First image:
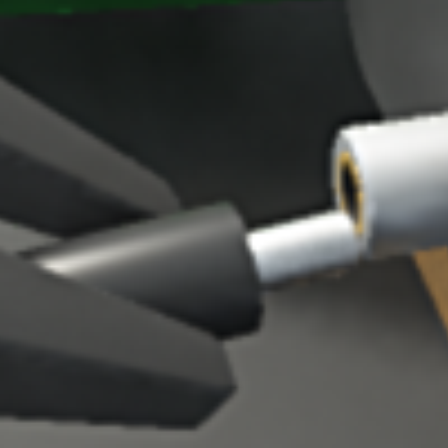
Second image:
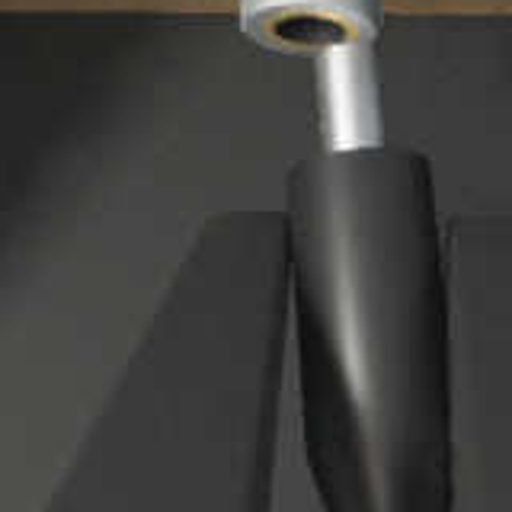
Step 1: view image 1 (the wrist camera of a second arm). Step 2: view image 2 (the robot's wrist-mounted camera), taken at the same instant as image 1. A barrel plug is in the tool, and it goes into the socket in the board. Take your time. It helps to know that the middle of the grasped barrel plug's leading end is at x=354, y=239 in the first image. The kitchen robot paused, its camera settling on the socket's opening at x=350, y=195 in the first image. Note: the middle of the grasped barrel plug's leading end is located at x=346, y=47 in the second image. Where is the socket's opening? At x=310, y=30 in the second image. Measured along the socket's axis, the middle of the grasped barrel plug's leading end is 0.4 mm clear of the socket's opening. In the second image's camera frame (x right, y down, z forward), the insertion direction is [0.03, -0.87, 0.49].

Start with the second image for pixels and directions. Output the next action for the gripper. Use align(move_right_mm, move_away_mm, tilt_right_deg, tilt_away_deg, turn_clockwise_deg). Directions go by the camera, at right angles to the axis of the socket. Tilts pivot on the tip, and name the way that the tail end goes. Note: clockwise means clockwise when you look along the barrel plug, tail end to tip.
align(-3.1, -2.4, -7, 1, 0)
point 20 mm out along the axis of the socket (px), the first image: x=131, y=228
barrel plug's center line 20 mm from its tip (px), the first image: x=141, y=292
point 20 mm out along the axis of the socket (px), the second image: x=299, y=269
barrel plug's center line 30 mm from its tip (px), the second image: x=381, y=414
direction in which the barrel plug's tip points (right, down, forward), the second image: [-0.09, -0.86, 0.49]
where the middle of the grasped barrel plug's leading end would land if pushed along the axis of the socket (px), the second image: x=346, y=43
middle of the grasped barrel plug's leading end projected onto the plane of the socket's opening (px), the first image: x=358, y=238
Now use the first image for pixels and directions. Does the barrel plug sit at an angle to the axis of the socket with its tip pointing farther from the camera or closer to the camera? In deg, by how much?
farther, 5°
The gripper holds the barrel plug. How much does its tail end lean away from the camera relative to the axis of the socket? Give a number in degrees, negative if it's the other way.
-5
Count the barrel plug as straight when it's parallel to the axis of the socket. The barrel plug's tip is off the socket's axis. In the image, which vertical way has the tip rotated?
Up
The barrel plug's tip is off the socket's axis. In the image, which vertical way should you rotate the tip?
Down
